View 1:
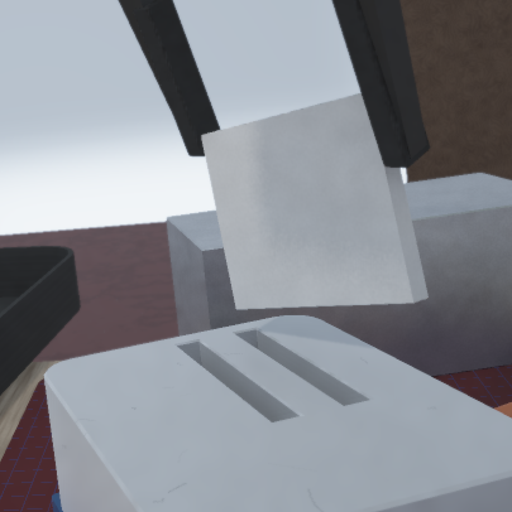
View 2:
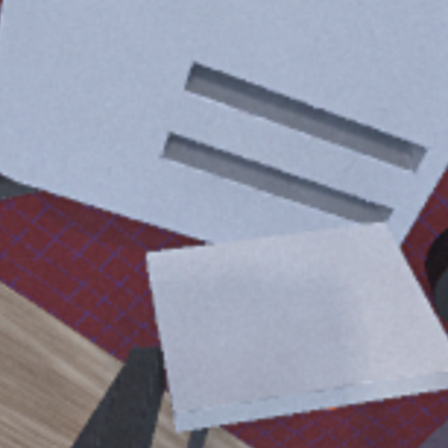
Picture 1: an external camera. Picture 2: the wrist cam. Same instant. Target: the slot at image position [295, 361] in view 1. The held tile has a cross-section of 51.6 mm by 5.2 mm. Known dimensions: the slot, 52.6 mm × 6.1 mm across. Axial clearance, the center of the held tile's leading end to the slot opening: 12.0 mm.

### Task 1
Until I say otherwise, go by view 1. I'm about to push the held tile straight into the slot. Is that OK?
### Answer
Not yet. Swing the held tile's rear end 6.2° right and 10.1° closer to the camera, pivoting on its leading end. Twist it 21.9° clockwise, as seen from its rear end. Move the held tile 7.5 mm left and 4.1 mm closer to the camera. Then guide it straight in.
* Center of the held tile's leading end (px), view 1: (323, 304)
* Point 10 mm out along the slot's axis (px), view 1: (290, 320)
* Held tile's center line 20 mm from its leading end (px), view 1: (305, 219)
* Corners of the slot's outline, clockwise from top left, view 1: (234, 332), (256, 327), (371, 398), (344, 404)
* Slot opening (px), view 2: (280, 184)
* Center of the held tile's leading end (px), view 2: (267, 246)
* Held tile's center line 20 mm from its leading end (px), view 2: (288, 306)
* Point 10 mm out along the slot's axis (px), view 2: (281, 208)
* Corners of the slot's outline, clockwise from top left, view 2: (169, 132), (394, 210), (381, 232), (160, 157)
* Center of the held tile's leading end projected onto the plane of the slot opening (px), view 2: (266, 216)
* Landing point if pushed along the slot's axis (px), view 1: (328, 354)

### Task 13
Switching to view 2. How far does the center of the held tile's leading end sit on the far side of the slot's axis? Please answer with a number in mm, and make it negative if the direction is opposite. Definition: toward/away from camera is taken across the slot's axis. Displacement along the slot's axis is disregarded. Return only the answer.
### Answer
7.9

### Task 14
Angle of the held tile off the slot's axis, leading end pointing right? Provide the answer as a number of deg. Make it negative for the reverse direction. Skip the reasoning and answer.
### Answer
-11.2

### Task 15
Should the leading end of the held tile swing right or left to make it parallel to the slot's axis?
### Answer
Right
